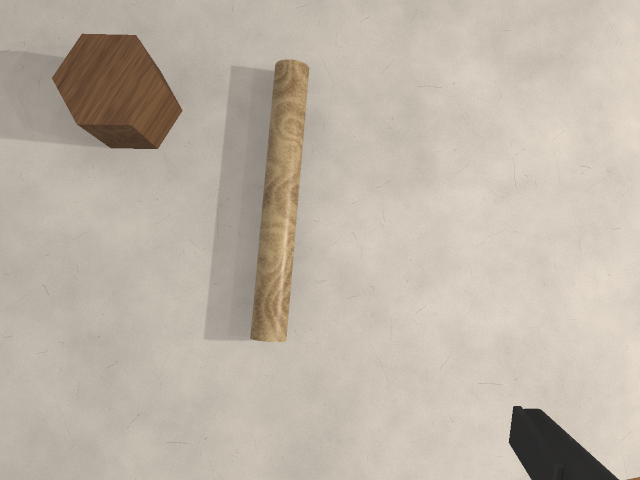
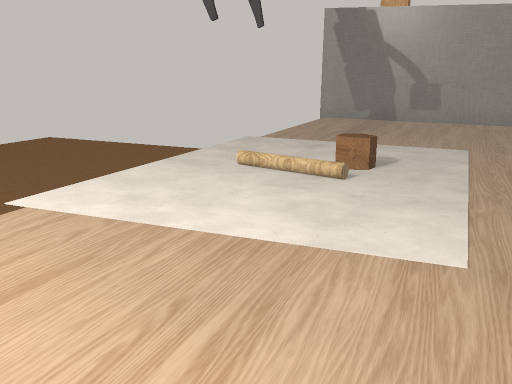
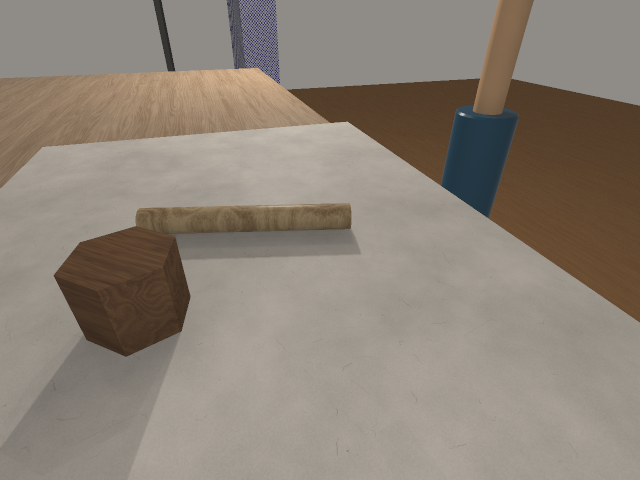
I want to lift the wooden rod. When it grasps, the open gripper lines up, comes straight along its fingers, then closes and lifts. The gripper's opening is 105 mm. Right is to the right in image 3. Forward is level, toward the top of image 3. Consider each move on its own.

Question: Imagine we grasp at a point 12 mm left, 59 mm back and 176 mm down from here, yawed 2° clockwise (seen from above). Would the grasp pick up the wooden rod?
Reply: No.

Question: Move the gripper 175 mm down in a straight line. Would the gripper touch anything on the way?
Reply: No.

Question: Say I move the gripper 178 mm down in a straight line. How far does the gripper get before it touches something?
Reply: All the way

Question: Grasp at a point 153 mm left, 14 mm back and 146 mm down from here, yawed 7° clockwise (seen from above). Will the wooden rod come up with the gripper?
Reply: No

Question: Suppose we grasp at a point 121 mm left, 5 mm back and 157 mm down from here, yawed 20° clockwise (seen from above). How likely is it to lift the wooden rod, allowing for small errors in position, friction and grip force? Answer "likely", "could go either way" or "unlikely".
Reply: unlikely

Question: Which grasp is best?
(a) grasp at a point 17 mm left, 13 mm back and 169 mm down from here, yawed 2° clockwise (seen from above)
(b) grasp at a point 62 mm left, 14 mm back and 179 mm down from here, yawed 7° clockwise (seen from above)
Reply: (b)

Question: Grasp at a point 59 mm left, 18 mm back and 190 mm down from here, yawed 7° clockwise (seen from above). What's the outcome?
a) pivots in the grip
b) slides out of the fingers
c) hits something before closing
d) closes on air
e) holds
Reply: c
